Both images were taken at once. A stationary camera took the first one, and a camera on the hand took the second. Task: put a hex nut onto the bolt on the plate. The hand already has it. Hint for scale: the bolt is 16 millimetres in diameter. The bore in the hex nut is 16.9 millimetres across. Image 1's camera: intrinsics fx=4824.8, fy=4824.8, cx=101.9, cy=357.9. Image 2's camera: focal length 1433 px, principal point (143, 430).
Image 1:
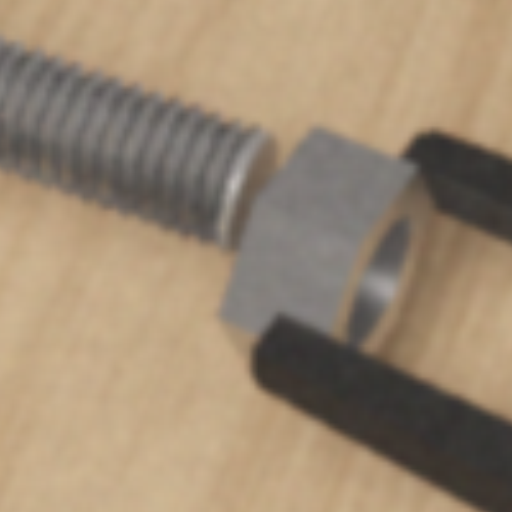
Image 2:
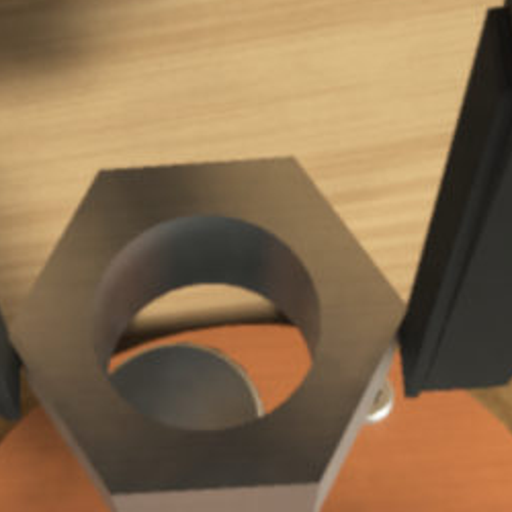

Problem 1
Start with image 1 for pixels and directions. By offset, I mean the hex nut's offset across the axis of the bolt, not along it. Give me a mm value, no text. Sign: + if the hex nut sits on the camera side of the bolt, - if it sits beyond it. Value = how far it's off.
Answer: 1

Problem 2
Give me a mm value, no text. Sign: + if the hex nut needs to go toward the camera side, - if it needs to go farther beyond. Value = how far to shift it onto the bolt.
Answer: -1

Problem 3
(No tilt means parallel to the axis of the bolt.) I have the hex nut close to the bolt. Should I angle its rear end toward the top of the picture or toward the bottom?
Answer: Top

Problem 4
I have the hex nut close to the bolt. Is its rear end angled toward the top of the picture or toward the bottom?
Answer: Bottom
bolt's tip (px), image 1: (253, 193)
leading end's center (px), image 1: (273, 239)
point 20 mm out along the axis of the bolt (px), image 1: (411, 250)
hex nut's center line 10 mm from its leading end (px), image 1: (350, 272)
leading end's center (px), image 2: (210, 379)
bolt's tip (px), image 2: (174, 425)
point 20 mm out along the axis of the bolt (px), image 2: (141, 347)
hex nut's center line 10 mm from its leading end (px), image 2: (206, 337)
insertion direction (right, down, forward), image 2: [0.14, 0.28, 0.95]
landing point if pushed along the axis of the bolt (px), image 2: (214, 395)
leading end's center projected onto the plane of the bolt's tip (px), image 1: (239, 227)

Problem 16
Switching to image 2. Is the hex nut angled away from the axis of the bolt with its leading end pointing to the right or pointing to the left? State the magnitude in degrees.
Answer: 4° left
